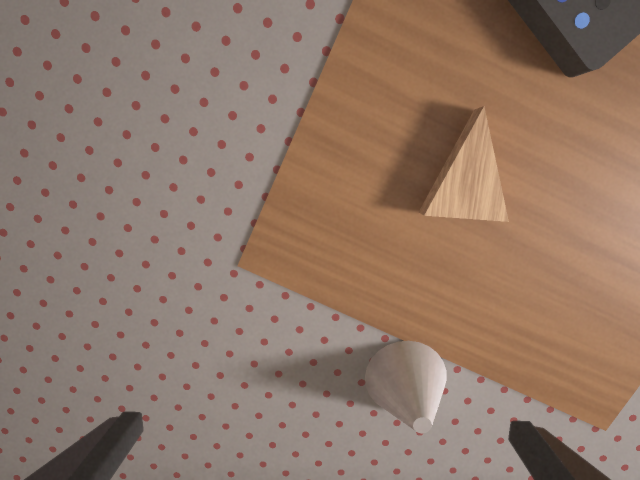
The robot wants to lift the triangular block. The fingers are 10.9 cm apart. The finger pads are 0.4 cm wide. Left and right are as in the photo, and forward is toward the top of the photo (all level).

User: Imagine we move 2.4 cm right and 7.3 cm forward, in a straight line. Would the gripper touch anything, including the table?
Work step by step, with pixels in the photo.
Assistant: Path of the gripper's tip: [324, 425] to [417, 177]
Height above the table: 12.4 cm to 12.4 cm
Nothing is in the way.
Answer: No.

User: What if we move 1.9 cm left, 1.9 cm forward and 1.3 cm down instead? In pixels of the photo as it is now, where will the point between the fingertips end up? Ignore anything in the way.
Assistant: [267, 345]

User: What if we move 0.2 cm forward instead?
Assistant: [324, 419]

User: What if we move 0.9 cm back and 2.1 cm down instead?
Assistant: [324, 407]
